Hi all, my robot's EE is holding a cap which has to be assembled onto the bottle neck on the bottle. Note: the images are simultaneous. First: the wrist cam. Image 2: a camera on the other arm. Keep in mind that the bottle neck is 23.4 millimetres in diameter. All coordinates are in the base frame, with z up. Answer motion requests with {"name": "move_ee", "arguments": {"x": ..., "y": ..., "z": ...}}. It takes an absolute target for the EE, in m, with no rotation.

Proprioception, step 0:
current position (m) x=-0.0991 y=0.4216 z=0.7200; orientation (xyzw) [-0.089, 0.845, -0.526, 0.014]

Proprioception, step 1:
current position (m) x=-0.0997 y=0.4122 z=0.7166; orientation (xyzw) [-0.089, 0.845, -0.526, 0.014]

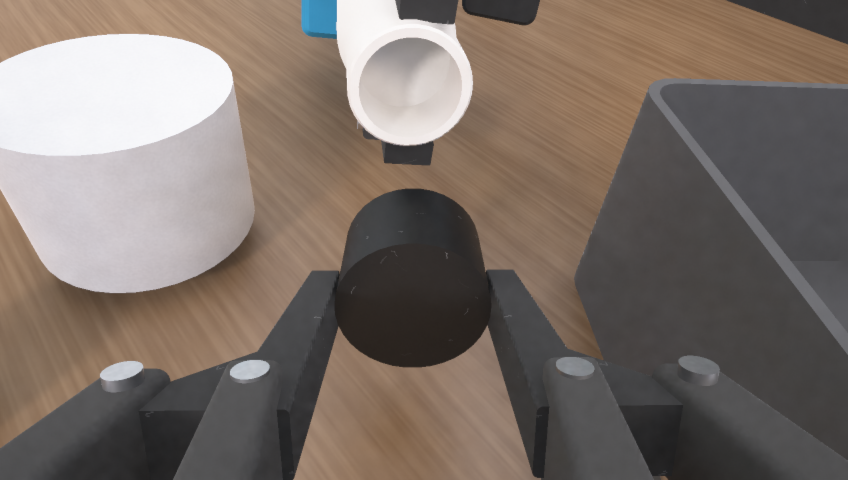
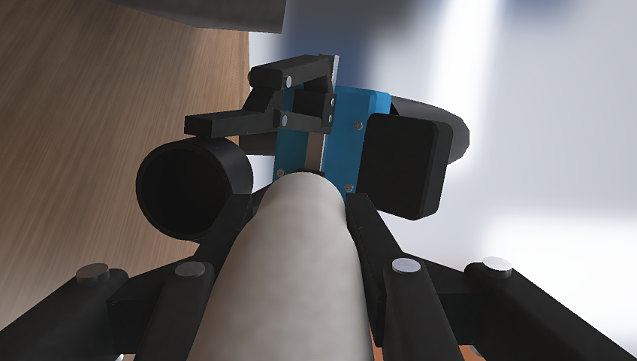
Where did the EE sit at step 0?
x=-0.0991 y=0.4216 z=0.7200
